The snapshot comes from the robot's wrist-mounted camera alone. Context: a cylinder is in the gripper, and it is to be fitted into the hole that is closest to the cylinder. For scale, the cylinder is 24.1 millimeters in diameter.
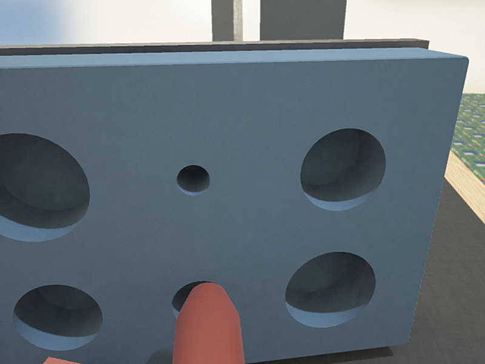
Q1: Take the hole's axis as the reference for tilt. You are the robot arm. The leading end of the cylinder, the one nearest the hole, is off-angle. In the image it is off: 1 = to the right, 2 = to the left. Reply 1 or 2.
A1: 1

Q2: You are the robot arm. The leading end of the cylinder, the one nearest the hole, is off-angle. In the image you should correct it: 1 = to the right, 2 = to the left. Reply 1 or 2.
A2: 2

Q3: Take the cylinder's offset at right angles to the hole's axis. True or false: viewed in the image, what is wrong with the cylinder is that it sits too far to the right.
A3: True

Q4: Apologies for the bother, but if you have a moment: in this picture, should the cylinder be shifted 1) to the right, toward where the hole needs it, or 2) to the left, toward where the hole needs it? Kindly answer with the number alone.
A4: 2

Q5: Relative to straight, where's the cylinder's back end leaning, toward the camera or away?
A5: It's leaning toward the camera.

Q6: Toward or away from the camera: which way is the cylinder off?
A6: Toward the camera
